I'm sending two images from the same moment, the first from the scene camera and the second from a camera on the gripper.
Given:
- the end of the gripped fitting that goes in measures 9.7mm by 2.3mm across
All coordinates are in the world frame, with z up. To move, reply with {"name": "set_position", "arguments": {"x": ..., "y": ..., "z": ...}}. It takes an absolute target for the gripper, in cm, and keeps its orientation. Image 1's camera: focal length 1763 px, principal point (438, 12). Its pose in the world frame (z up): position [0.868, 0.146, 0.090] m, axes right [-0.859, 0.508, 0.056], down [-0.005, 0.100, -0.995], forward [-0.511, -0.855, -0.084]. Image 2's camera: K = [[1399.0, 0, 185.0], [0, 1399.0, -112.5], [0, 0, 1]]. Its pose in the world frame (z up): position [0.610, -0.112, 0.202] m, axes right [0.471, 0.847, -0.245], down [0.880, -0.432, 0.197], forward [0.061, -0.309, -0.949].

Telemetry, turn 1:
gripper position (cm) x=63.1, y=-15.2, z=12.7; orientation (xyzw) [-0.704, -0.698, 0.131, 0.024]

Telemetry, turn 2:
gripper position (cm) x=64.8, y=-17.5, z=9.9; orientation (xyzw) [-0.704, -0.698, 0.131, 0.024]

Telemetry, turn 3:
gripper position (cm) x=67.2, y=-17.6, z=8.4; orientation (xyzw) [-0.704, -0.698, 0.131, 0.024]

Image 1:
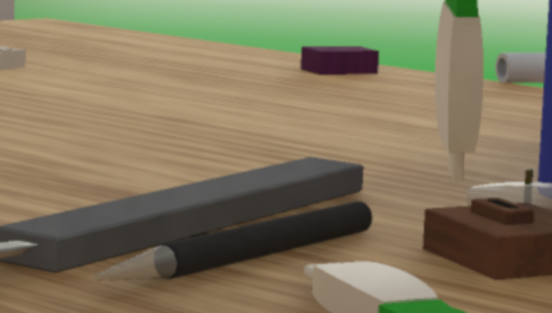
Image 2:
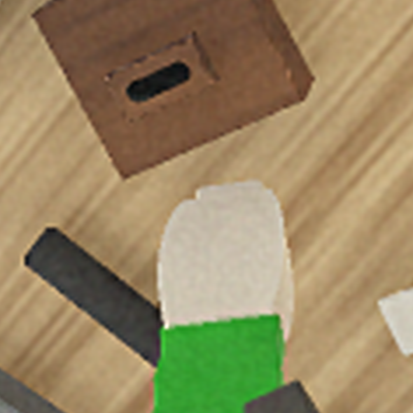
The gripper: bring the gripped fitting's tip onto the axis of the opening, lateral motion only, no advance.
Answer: {"name": "set_position", "arguments": {"x": 65.5, "y": -18.2, "z": 8.4}}
